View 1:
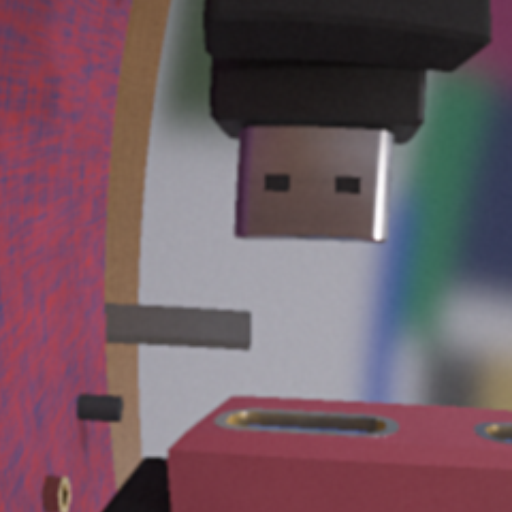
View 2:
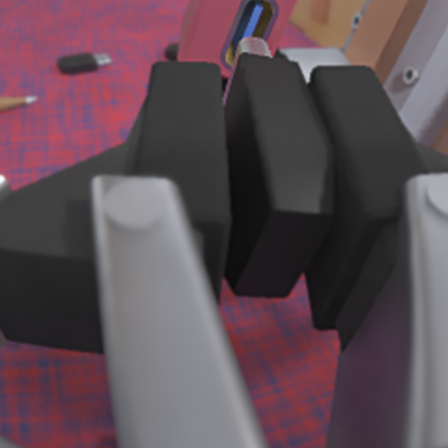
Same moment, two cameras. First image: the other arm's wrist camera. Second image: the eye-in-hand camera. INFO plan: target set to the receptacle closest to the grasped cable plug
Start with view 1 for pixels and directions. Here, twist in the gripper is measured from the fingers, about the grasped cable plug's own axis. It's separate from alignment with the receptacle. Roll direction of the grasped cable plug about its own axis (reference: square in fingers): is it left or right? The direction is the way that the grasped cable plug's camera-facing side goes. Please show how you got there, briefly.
Across its tip, its midline runs from (234, 238) to (386, 243)
Square in the fingers, that would run from (233, 238) to (384, 243)
So it's rolled about 10° left
Answer: left
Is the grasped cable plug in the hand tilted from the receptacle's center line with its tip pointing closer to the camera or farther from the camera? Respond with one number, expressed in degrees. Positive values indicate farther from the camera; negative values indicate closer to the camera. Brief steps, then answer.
Tip at (310, 239)
10 mm back along its center line: (316, 132)
If it were straight, that would be at (317, 132)
The difference has a component of 0.8 px closer to the camera
At about 2.85 px/mm, that's 0.8 / 2.85 = 0.3 mm
Its tail end leans asin(0.3 / 10) = 2° that way, so its tip points farther from the camera
Answer: 2
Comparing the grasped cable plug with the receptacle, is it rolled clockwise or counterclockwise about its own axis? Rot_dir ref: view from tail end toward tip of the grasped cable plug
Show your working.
Across its tip, its midline runs from (234, 238) to (386, 243)
Matched to the receptacle, that would run from (236, 239) to (387, 242)
So it's rolled about 6° counterclockwise
Answer: counterclockwise
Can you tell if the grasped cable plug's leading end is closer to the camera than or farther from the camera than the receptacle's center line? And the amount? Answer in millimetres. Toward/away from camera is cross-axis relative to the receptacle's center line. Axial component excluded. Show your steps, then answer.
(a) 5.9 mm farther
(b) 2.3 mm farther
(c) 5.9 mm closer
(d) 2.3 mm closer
View 1: tip at (310, 239), receptacle at (305, 422)
View 2: tip at (244, 76), receptacle at (249, 34)
Let g be the gap along the axis, d the offset away from view 1's camera, and s the offset to the right in view 1
s ≈ -0.1 mm
In view 1 it looks 16.2 mm out along the axis: 0.97 g + 0.26 d = 16.2
In view 2 it looks -2.1 mm across the axis (right is positive): -0.91 d + 0.41 s = -2.1
Solving: g = 16.1 mm, d = 2.3 mm
Answer: b
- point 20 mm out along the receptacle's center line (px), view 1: (314, 194)
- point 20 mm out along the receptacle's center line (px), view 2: (261, 90)
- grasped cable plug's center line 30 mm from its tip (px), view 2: (273, 220)
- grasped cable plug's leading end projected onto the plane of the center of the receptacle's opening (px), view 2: (236, 33)
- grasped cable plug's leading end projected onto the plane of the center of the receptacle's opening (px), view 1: (304, 415)
